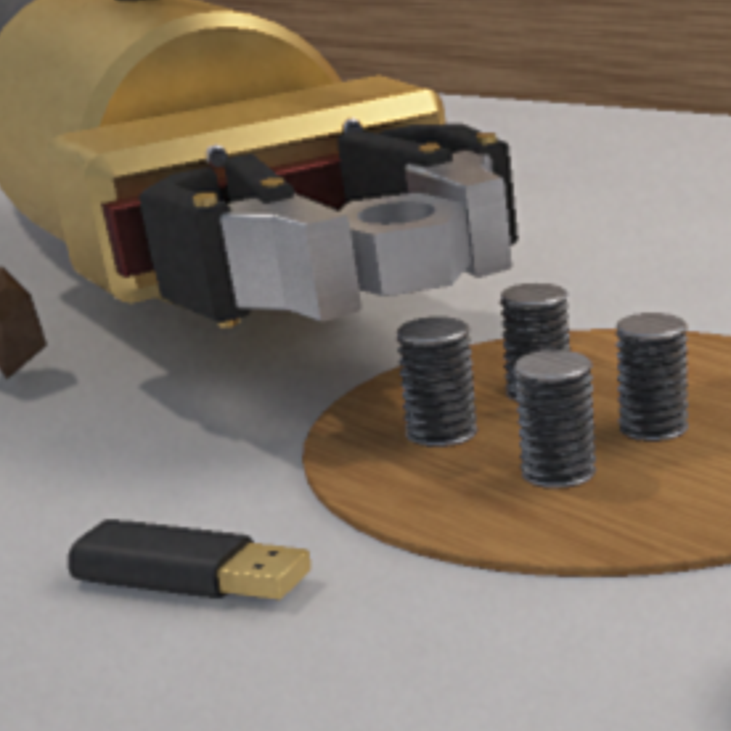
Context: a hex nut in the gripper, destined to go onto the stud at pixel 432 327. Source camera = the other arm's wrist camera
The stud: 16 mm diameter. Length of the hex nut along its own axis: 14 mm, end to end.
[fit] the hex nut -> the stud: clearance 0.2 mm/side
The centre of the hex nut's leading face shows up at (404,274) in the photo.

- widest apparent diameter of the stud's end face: 69 px
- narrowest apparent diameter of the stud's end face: 22 px
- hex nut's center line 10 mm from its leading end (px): (398,229)
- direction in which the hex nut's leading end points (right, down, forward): [0.03, 0.88, 0.47]
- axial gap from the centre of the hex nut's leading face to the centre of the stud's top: 9.2 mm
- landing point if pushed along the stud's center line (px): (408,314)
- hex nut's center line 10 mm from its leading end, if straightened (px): (400,228)
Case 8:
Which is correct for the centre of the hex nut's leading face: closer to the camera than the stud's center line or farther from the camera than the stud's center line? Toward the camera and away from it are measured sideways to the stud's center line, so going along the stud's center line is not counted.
farther
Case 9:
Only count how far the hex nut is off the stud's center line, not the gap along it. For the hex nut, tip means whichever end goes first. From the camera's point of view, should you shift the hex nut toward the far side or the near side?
The near side
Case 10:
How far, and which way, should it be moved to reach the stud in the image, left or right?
4.9 mm right
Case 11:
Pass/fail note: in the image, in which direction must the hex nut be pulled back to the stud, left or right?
Right
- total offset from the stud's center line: 10.9 mm
